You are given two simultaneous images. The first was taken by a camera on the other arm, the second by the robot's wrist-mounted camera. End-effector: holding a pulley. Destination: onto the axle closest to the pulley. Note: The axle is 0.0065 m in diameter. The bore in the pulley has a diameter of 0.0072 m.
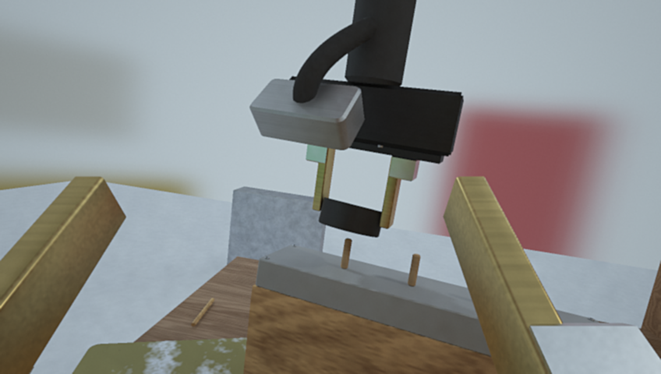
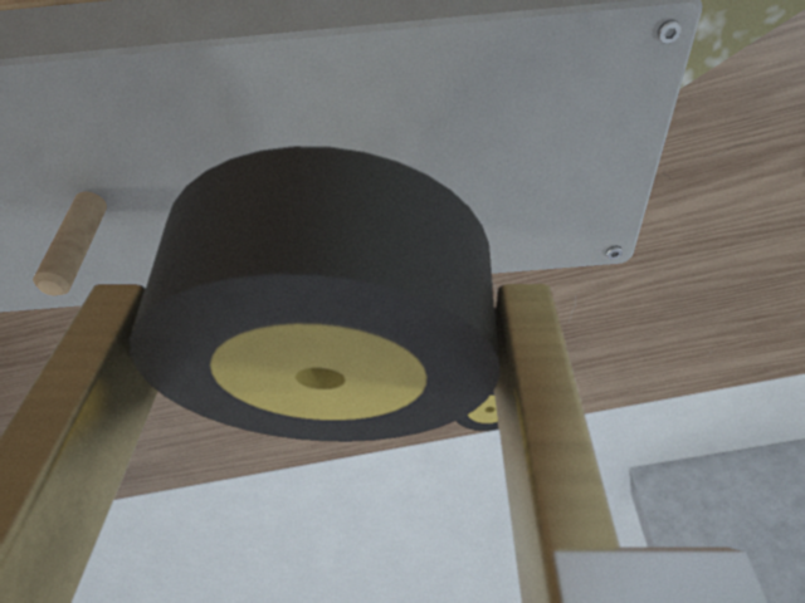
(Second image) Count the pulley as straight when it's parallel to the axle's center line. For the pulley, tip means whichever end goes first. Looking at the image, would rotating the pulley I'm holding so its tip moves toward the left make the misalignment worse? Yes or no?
No
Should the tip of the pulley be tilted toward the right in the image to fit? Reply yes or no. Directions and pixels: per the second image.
no
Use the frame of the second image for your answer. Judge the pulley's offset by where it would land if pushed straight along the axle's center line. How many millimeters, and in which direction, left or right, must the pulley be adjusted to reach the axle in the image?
3.0 mm, right
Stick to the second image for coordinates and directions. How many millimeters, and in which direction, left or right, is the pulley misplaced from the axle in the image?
3.0 mm, left
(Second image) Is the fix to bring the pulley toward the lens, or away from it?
Away from the lens, 10.2 mm.
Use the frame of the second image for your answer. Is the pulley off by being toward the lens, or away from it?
Toward the lens, 10.2 mm.
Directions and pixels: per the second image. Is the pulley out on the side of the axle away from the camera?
No
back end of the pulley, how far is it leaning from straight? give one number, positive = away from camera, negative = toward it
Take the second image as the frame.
+8°
